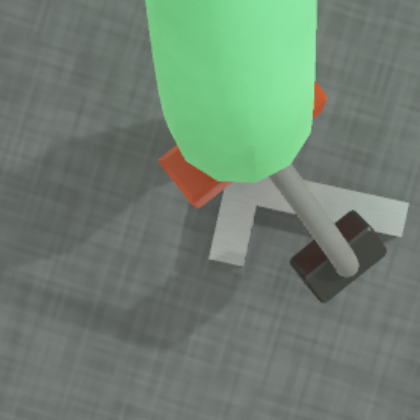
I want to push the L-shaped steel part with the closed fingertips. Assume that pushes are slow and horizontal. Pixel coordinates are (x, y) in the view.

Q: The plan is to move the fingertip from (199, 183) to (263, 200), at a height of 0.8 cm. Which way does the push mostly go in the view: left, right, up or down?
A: right

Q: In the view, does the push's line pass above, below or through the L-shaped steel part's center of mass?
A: Through it

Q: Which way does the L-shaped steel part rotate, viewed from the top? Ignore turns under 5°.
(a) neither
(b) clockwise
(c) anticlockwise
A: a
